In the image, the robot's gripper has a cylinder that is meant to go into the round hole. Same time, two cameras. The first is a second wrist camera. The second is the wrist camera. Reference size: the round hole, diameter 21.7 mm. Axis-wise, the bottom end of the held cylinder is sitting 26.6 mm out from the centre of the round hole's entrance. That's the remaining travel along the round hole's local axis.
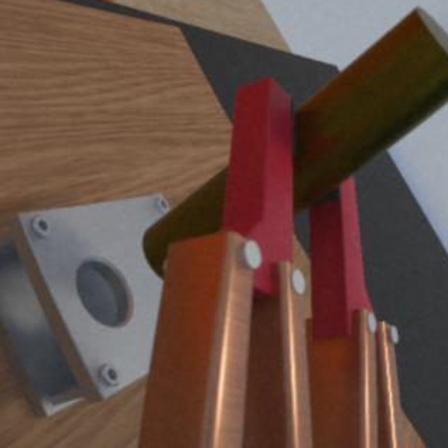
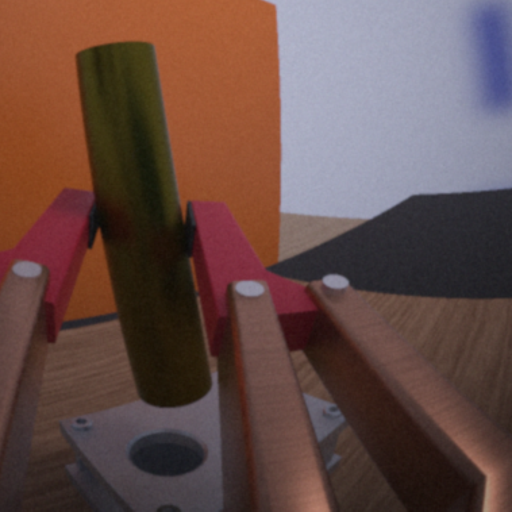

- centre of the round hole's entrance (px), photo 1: (105, 291)
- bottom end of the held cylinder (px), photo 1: (172, 254)
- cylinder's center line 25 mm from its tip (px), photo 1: (229, 213)
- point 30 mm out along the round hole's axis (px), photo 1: (177, 255)
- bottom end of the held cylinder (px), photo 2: (174, 386)
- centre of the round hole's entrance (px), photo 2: (166, 451)
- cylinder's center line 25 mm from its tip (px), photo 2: (159, 316)
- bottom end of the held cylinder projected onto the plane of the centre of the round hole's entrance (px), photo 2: (172, 446)
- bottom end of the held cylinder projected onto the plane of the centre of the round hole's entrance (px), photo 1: (109, 286)
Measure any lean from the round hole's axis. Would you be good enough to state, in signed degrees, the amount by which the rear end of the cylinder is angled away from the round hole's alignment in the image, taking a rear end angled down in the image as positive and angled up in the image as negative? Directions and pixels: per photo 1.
-6°
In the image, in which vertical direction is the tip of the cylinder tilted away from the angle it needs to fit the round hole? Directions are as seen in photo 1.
Down
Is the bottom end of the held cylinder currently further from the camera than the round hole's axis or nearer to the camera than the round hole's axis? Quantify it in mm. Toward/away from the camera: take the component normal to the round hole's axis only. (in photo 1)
2.9 mm further
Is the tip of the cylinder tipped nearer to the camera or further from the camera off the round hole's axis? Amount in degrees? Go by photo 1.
9° further
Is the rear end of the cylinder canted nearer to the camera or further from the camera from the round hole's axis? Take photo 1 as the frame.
nearer
